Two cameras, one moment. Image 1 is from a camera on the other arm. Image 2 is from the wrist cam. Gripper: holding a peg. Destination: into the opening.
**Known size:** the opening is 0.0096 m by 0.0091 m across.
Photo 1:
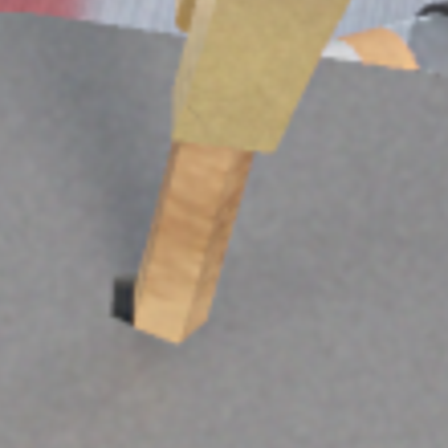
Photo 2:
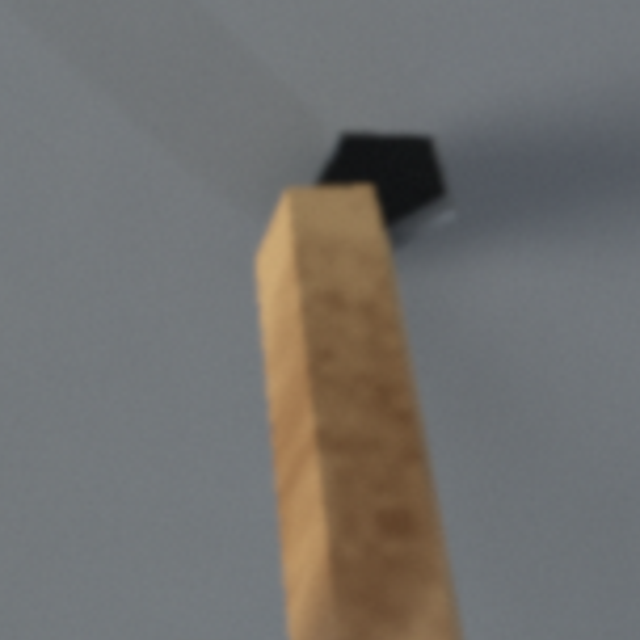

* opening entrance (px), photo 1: [147, 301]
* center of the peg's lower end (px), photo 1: [166, 314]
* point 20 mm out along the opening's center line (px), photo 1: [178, 190]
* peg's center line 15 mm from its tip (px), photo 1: [190, 224]
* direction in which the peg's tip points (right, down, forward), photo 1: [-0.08, 0.72, 0.69]
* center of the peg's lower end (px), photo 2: [326, 237]
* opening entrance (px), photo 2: [383, 190]
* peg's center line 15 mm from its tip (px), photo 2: [349, 403]
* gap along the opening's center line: 2 mm
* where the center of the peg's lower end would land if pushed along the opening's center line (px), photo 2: [325, 213]
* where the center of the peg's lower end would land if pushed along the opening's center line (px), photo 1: [162, 327]
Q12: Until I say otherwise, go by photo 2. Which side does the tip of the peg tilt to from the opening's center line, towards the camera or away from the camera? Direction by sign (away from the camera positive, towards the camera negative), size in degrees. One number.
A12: -0.3
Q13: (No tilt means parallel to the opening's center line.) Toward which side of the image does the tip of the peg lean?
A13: Left
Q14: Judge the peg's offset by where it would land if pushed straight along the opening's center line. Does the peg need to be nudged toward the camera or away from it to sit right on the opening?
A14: Toward it
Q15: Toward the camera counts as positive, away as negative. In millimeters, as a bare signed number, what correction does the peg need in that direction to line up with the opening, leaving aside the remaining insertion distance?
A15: 2
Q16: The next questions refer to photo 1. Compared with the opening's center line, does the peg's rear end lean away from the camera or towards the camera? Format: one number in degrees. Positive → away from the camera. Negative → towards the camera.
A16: 4.3
